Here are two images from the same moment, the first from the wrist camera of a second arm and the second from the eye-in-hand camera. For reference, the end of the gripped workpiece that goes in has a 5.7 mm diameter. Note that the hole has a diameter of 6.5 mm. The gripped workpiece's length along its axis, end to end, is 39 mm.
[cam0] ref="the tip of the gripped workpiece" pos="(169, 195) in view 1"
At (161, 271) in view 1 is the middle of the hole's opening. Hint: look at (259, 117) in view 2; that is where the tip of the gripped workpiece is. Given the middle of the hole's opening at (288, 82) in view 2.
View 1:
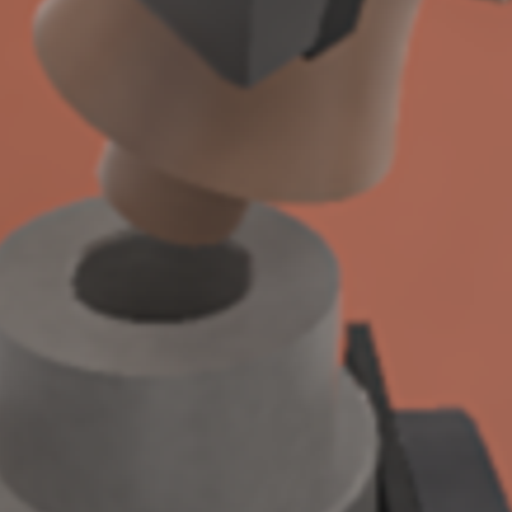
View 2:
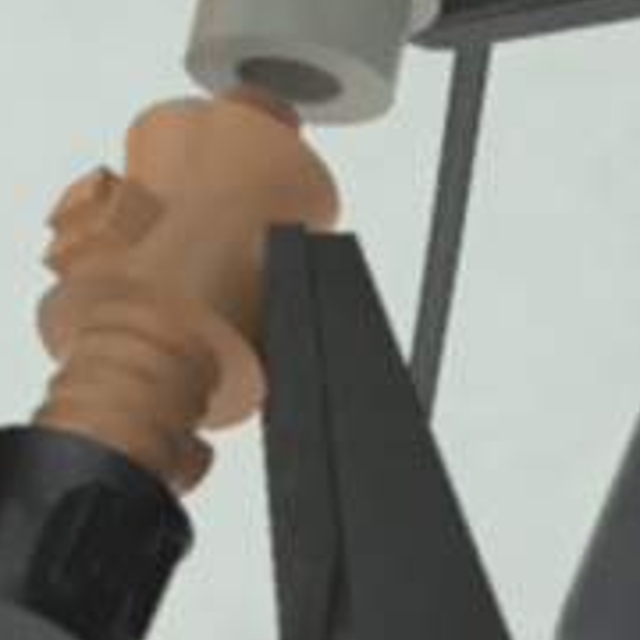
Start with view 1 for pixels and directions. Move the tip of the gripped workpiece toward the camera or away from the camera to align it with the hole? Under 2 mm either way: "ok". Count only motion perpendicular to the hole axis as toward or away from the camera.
ok
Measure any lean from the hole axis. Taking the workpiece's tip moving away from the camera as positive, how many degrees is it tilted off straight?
9°
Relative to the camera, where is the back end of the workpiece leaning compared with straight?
Toward the camera
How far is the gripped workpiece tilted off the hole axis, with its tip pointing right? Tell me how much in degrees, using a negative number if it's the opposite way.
-19
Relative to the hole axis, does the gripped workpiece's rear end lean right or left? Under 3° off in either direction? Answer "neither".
Right
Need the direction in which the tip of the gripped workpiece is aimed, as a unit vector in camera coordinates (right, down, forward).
[-0.35, 0.86, 0.38]
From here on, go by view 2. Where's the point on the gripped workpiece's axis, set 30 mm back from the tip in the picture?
(71, 520)
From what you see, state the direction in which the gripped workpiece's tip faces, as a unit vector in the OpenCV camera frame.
[0.37, -0.73, 0.57]
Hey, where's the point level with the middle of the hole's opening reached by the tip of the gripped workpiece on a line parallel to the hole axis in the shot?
(266, 84)
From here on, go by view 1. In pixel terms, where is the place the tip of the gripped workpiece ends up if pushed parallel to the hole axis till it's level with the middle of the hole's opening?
(169, 249)
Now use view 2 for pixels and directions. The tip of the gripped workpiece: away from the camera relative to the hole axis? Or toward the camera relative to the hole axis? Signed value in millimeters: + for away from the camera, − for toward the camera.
1.1
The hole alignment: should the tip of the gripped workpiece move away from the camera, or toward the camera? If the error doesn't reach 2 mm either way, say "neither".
neither
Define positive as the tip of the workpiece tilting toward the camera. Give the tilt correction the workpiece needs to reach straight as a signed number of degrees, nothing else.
19
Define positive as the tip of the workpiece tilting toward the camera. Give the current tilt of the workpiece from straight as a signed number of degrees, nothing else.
-19
